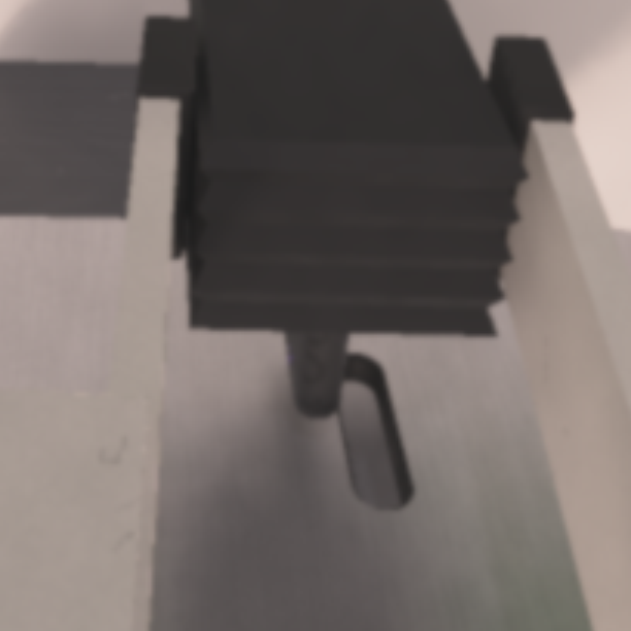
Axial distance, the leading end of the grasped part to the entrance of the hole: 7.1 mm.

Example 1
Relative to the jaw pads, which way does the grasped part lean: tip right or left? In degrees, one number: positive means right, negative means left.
0
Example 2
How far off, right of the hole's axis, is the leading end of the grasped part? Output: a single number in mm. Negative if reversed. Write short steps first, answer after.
Tip at (307, 350), hole at (368, 425)
Gap along the axis ≈ 7.1 mm
Pushed straight in, it lands at (302, 392)
Its miss has a component of 70.6 px left
Scale that way ≈ 7.79 px/mm
Offset = 70.6 / 7.79 = 9.1 mm
Answer: -9.1
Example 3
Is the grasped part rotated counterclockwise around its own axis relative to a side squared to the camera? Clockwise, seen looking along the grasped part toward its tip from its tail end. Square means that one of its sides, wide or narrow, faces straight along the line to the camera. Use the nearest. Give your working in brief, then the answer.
Across its tip, its midline runs from (286, 350) to (328, 351)
Square to the camera, that would run from (286, 347) to (328, 354)
So it's rolled about 11° counterclockwise
Answer: Yes
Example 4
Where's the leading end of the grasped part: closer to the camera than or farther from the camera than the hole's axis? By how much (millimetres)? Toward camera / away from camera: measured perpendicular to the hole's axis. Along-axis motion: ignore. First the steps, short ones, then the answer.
Tip at (307, 350), hole at (368, 425)
Gap along the axis ≈ 7.1 mm
Pushed straight in, it lands at (302, 392)
Its miss has a component of 19.4 px farther from the camera
Scale that way ≈ 5.58 px/mm
Offset = 19.4 / 5.58 = 3.5 mm
Answer: Farther, 3.5 mm
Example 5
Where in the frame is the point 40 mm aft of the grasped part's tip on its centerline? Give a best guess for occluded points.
(337, 87)
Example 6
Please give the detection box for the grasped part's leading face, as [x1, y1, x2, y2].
[277, 290, 340, 419]
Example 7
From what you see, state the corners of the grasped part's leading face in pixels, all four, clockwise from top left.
(277, 290), (317, 291), (340, 419), (295, 418)
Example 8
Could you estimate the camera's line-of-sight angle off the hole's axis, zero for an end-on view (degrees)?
46°
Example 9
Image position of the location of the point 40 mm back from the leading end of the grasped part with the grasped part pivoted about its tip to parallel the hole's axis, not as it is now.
(338, 86)
